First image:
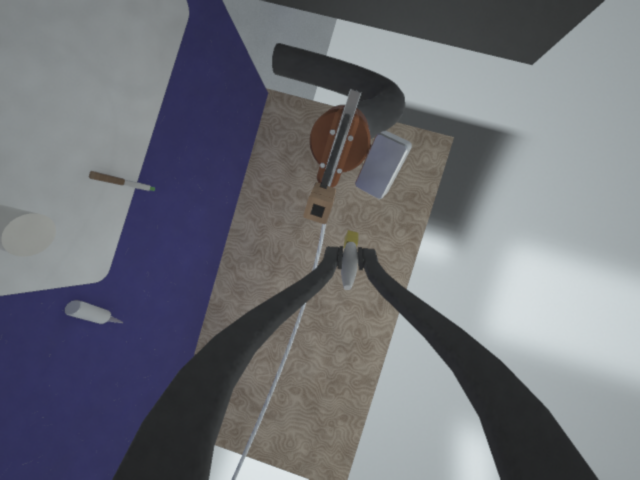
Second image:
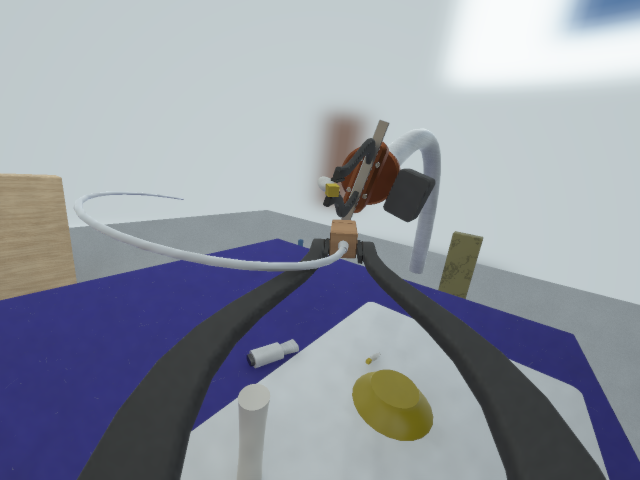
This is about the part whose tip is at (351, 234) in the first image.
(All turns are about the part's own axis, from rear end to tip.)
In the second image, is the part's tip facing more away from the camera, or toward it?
toward

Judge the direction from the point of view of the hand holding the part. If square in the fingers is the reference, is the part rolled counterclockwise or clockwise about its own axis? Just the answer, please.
clockwise

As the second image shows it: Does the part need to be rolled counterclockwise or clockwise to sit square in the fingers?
clockwise

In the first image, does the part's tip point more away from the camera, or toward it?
away
